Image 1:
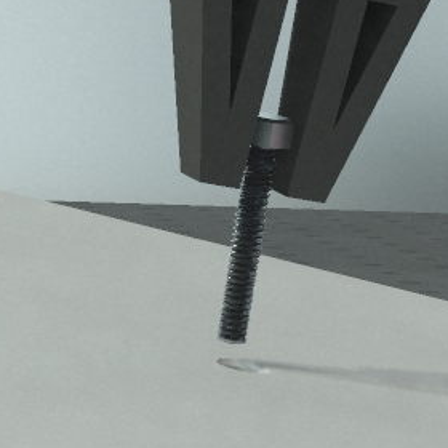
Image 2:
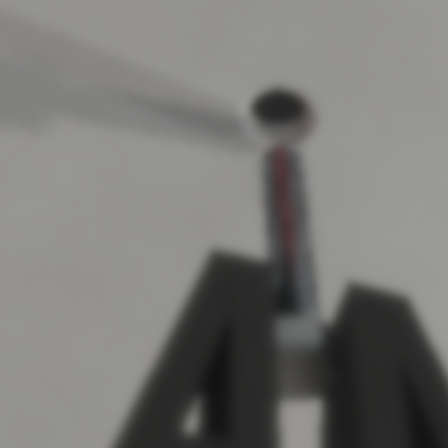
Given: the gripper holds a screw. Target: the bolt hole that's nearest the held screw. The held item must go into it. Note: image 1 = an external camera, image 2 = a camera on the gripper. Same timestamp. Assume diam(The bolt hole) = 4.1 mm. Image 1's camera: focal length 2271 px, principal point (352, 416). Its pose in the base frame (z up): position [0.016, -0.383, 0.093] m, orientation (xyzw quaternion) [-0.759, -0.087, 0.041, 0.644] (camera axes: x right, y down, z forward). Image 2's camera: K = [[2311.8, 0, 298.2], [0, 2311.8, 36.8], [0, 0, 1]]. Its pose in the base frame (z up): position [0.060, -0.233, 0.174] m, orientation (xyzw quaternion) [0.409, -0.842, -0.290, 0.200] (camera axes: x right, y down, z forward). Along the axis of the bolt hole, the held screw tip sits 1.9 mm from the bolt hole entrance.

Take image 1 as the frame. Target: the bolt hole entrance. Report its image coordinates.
(243, 366)
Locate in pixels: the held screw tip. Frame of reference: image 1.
(231, 340)
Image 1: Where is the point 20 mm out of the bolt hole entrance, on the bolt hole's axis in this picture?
(286, 155)
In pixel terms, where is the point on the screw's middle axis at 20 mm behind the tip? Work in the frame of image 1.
(265, 128)
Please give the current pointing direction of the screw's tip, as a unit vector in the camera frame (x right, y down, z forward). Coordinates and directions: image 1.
[-0.17, 0.96, 0.23]
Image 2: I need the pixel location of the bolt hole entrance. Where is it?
(277, 118)
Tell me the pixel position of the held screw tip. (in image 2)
(282, 160)
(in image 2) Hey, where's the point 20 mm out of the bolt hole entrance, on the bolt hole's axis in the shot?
(279, 311)
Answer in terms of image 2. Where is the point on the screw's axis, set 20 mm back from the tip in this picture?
(299, 361)
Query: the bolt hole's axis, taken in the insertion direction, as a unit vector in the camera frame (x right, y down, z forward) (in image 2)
[-0.01, -0.55, 0.84]
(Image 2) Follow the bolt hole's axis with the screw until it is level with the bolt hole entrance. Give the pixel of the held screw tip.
(282, 143)
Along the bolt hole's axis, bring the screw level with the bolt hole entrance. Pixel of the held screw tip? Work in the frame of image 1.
(227, 359)
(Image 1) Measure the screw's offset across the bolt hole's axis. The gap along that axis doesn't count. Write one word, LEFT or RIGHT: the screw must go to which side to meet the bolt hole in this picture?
RIGHT
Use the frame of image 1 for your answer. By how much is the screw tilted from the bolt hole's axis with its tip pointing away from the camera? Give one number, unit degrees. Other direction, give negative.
1
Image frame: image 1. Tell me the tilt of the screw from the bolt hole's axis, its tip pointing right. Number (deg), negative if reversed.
2
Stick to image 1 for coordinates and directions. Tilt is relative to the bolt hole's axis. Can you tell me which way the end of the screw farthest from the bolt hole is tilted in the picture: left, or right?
Left
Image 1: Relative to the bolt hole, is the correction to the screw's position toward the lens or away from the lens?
Toward the lens
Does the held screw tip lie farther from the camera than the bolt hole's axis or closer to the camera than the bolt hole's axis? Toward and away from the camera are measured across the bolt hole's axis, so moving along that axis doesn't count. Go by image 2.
Farther
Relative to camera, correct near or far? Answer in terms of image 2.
Near
